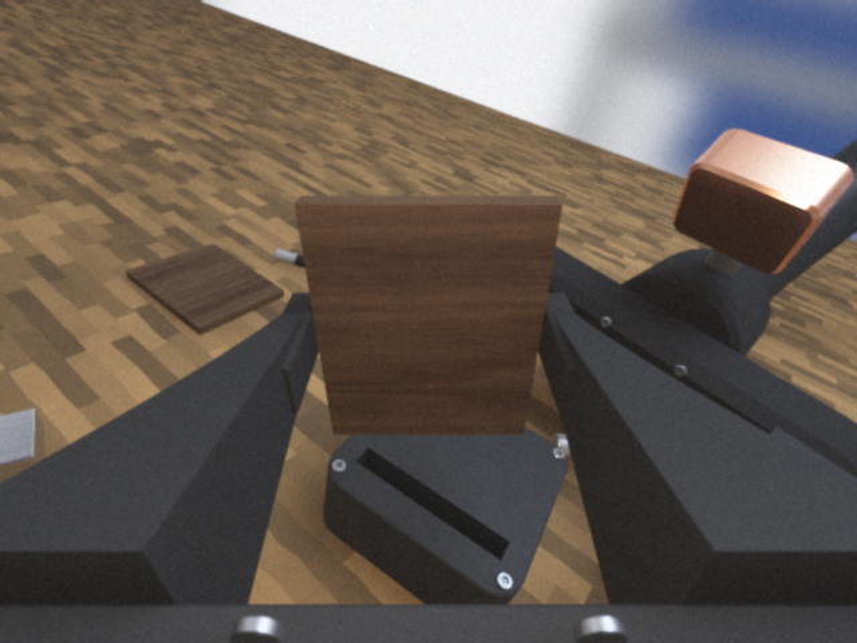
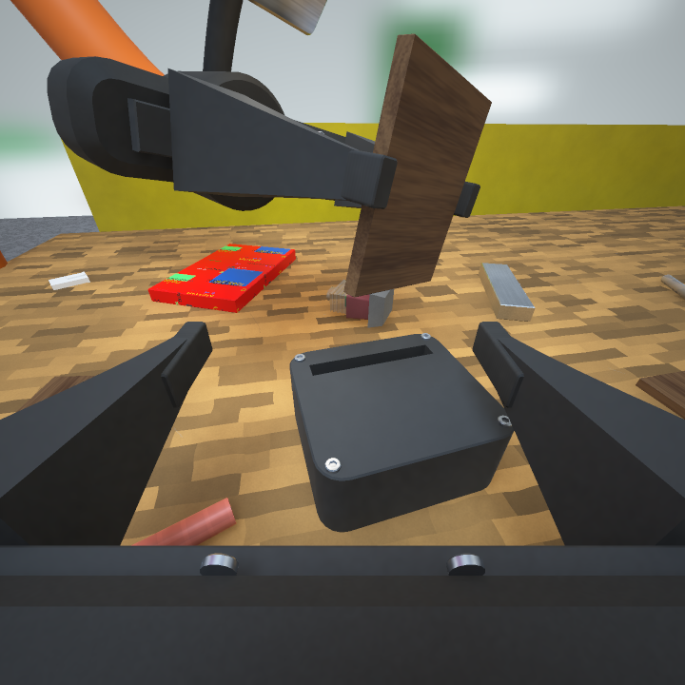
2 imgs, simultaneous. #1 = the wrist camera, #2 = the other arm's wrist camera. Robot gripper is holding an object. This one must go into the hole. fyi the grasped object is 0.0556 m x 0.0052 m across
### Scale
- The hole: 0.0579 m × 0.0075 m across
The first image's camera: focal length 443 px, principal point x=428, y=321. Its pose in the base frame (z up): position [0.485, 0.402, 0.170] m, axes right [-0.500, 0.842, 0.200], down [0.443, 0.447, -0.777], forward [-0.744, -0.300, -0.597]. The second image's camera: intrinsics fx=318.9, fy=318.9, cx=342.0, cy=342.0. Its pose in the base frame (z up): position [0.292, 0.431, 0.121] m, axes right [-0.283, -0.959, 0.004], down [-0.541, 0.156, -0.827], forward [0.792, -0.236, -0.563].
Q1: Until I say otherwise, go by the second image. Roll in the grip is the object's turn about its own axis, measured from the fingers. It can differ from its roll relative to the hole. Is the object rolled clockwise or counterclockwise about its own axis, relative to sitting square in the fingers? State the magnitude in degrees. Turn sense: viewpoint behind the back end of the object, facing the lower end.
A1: 0.0°
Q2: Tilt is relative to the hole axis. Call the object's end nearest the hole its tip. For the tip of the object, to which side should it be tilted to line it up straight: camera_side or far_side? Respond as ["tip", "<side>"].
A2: ["tip", "far_side"]
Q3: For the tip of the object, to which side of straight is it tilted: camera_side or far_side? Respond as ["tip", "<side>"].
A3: ["tip", "camera_side"]
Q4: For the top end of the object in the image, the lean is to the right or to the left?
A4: right
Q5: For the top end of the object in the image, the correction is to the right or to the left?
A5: left
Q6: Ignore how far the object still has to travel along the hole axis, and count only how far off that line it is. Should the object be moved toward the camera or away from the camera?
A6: toward the camera
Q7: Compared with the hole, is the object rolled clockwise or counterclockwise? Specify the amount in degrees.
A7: Counterclockwise, 30.3°
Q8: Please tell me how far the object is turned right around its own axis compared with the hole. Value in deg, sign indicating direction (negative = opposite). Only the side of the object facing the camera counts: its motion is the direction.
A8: 30.3
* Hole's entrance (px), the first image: x=429, y=499
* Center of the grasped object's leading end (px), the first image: x=428, y=428
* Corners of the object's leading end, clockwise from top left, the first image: x=336, y=421, x=520, y=421, x=523, y=435, x=333, y=435
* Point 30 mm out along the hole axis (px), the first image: x=449, y=446
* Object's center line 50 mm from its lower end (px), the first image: x=428, y=278
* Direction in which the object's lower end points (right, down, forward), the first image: [0.00, 0.84, 0.55]
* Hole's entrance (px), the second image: x=372, y=359
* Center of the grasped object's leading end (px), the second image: x=393, y=286
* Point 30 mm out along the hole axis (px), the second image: x=377, y=300
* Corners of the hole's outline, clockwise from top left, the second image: x=309, y=365, x=425, y=344, x=433, y=353, x=312, y=375
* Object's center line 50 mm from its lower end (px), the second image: x=433, y=145
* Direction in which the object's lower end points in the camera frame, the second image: [-0.20, 0.86, 0.47]
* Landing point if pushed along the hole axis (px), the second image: x=386, y=353
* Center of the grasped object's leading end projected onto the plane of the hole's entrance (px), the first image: x=408, y=491
